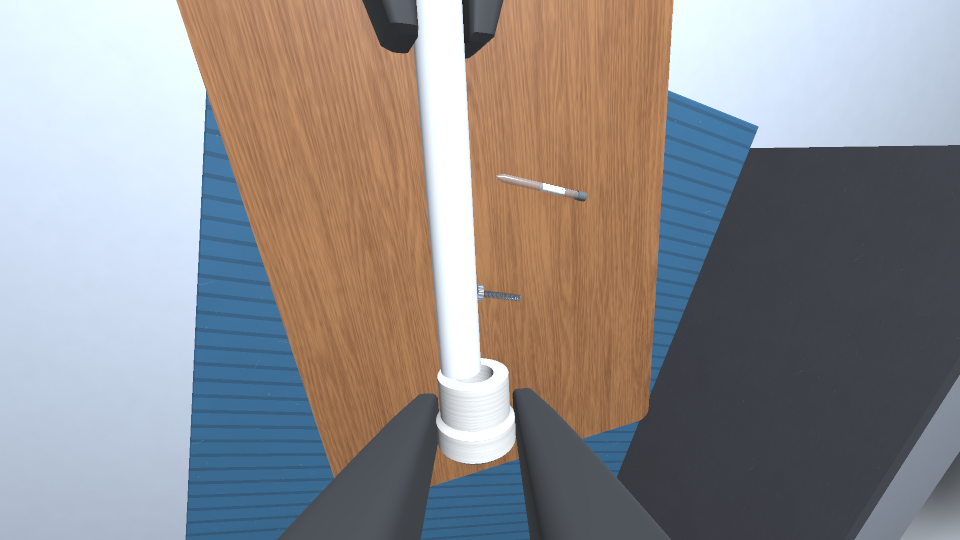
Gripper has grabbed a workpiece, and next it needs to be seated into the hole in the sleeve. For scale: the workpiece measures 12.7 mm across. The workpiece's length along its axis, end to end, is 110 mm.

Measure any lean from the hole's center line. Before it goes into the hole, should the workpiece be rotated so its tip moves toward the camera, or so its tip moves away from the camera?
It should be rotated so its tip moves toward the camera.
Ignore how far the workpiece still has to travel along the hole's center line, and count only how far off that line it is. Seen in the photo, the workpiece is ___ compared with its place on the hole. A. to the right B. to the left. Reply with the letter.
B
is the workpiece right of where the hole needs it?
no
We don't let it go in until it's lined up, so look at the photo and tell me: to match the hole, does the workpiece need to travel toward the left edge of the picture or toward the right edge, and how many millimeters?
Toward the right edge, 3.7 mm
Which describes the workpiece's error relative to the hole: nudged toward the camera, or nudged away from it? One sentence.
It's nudged away from the camera.
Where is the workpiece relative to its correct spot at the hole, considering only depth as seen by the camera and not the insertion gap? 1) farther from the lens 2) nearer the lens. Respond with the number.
1
